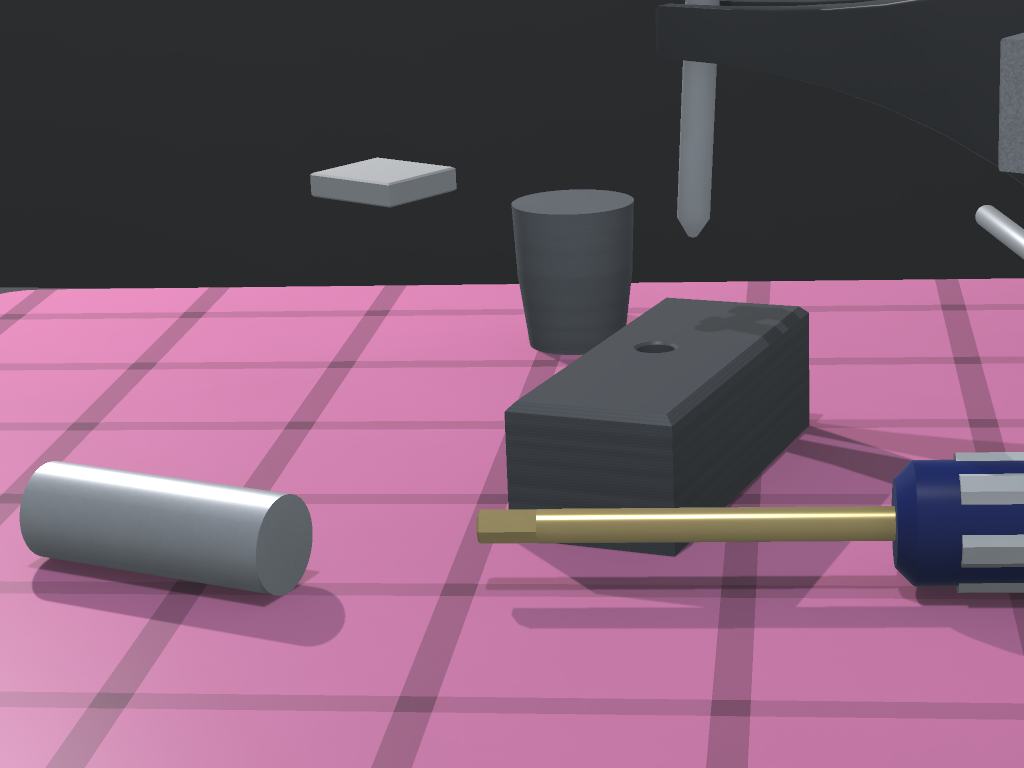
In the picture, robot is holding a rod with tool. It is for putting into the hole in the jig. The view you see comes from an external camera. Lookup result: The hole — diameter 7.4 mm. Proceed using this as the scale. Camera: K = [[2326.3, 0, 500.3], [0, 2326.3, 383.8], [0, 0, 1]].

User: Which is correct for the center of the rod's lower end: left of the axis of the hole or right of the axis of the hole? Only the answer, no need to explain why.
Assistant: Right
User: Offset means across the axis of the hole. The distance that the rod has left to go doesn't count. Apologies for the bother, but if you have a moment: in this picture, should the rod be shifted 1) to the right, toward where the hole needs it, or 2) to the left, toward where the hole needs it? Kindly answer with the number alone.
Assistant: 2
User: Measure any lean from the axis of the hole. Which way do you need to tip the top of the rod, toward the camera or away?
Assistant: away
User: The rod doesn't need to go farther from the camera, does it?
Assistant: No, it doesn't.
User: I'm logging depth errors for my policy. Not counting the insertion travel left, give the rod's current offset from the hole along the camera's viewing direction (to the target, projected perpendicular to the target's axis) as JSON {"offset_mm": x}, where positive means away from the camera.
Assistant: {"offset_mm": 7}
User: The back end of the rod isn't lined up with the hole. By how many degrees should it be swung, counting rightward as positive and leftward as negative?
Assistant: -3°
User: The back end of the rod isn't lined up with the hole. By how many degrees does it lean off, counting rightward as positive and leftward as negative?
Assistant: +3°
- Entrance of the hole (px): [655, 347]
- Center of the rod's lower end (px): [692, 235]
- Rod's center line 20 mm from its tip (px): [696, 134]
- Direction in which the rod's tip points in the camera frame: [-0.01, 0.92, 0.40]
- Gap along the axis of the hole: 20 mm
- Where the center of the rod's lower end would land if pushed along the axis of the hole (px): [694, 336]
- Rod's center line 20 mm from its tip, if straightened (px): [690, 131]
